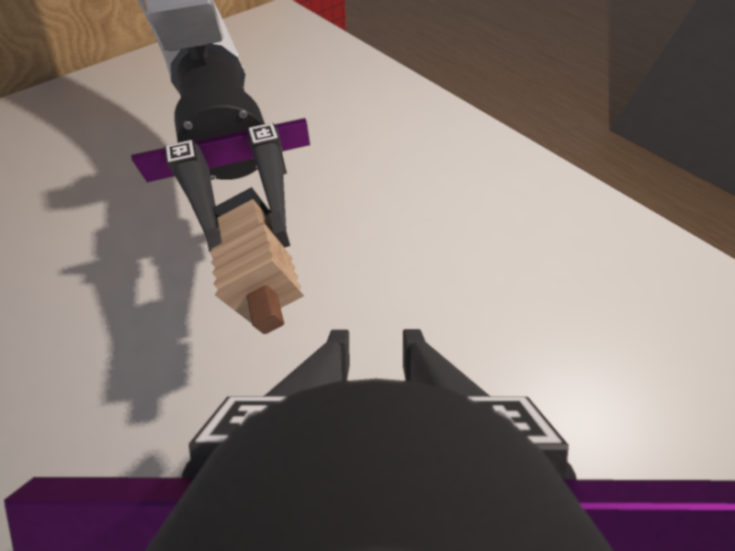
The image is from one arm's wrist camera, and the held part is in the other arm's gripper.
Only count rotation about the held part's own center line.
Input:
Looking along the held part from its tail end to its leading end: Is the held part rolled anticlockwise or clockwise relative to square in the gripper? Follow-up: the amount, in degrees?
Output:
Clockwise, 17°
